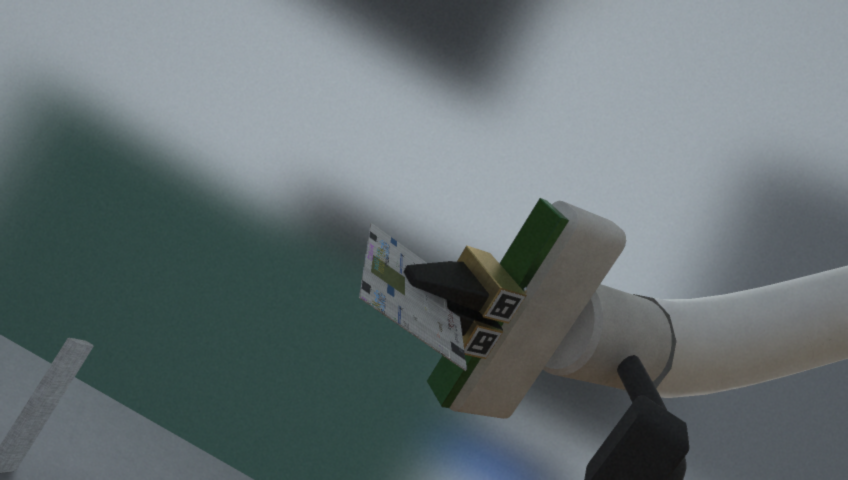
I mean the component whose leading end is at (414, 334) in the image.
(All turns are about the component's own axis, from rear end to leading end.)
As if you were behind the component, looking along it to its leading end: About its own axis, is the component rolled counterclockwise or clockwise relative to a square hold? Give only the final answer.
Counterclockwise
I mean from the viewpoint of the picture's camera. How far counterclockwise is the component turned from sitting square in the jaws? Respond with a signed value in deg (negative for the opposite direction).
-10
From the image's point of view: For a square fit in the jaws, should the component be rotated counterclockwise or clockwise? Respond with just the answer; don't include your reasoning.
Counterclockwise
